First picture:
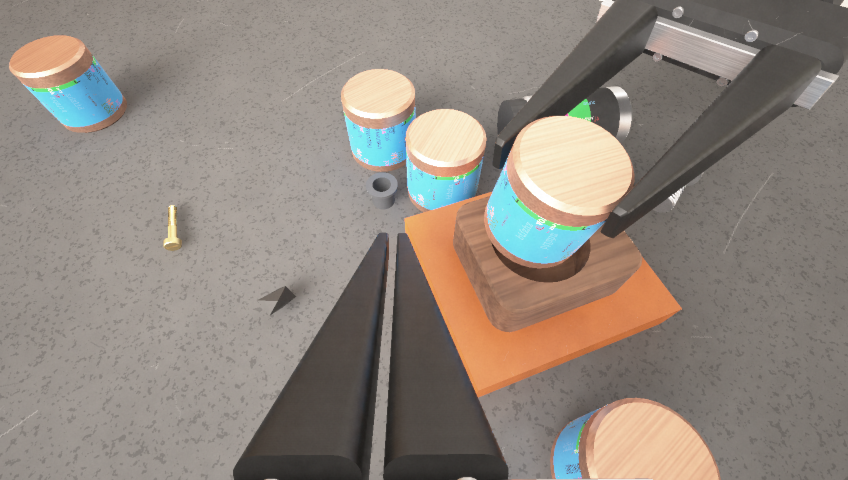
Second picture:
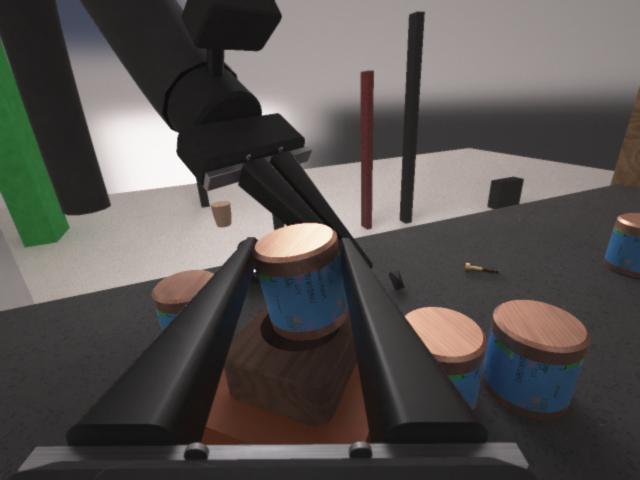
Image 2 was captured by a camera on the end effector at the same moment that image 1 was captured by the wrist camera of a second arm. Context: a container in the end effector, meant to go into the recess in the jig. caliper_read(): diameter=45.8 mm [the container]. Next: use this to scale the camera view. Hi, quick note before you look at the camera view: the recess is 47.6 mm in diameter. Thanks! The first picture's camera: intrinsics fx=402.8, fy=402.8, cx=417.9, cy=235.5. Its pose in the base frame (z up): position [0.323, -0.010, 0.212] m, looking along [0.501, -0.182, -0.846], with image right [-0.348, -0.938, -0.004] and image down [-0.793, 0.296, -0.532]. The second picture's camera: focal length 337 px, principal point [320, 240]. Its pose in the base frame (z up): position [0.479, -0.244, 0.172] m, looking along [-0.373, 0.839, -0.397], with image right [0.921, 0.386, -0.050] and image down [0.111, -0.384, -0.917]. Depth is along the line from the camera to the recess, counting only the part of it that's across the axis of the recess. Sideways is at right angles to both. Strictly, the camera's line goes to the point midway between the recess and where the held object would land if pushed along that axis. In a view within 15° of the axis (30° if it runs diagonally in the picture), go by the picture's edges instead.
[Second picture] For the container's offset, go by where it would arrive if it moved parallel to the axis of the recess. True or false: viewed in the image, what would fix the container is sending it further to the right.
False
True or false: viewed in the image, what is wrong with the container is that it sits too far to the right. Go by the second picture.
True
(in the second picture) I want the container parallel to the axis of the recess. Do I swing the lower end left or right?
left
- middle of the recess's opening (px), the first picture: [539, 237]
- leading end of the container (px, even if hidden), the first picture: [530, 225]
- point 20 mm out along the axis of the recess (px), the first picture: [551, 213]
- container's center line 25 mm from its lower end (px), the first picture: [549, 197]
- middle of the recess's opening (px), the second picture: [300, 323]
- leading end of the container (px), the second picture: [310, 316]
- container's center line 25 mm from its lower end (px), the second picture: [302, 280]
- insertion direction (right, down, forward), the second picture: [0.05, 0.92, 0.40]
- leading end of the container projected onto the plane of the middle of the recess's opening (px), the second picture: [311, 322]
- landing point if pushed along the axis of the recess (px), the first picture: [528, 230]
